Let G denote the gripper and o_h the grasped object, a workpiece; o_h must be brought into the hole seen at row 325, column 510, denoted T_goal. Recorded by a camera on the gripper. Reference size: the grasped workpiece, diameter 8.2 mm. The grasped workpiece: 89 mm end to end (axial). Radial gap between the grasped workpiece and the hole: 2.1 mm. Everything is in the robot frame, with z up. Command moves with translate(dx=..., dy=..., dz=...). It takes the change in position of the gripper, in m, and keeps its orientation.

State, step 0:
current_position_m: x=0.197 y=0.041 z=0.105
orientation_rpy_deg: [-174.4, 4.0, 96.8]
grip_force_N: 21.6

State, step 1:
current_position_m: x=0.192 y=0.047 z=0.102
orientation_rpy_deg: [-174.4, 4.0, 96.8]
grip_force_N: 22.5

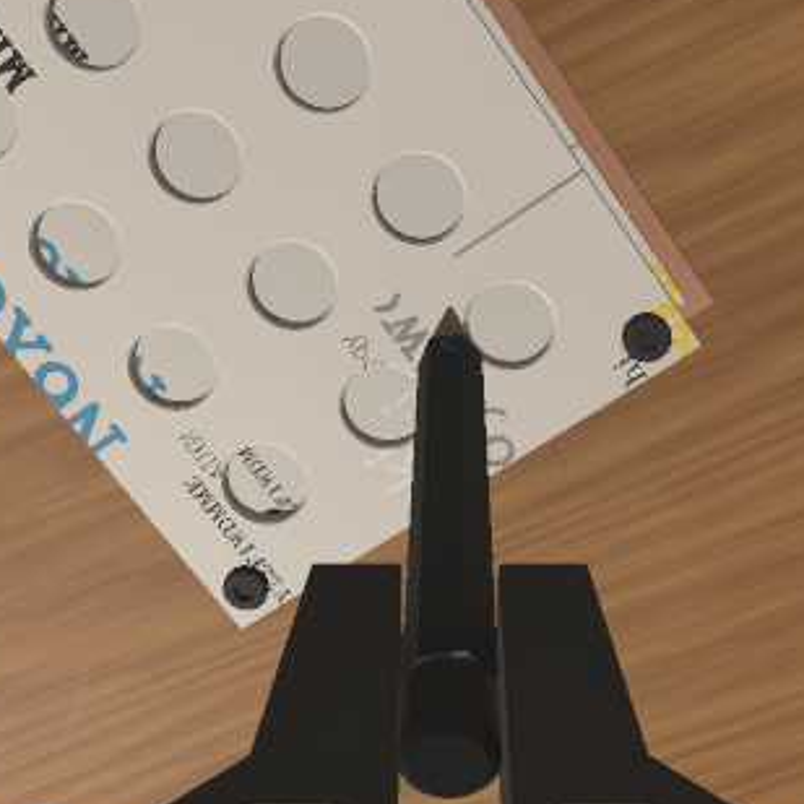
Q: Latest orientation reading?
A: [-174.4, 4.0, 96.8]

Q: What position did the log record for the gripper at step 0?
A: x=0.197 y=0.041 z=0.105

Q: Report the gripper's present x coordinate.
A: 0.192 m

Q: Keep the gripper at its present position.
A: translate(dx=0.000, dy=0.000, dz=0.000)
